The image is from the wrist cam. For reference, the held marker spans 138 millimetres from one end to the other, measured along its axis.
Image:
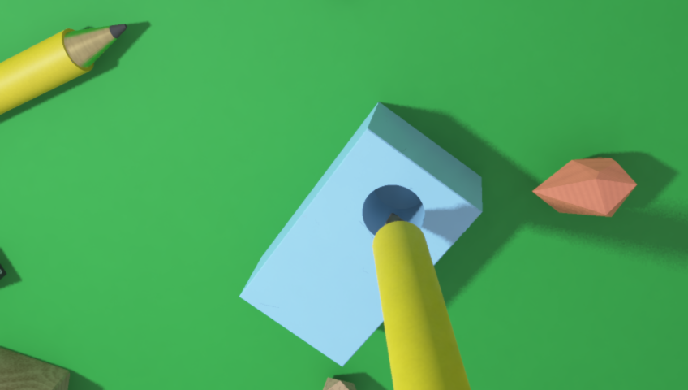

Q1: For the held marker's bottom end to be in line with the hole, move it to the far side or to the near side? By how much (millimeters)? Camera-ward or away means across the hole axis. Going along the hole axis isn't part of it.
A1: far side, 0.6 mm

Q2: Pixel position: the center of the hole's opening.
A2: [393, 213]

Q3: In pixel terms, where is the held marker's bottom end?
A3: [392, 215]

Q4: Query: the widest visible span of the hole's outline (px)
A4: 63 px

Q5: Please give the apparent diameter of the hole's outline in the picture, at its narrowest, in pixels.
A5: 57 px

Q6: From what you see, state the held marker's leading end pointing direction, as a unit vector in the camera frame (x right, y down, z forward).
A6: [-0.03, -0.41, 0.91]

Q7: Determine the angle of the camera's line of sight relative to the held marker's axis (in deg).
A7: 26 degrees

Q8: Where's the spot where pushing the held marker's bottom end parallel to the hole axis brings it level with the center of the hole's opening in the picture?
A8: [393, 212]
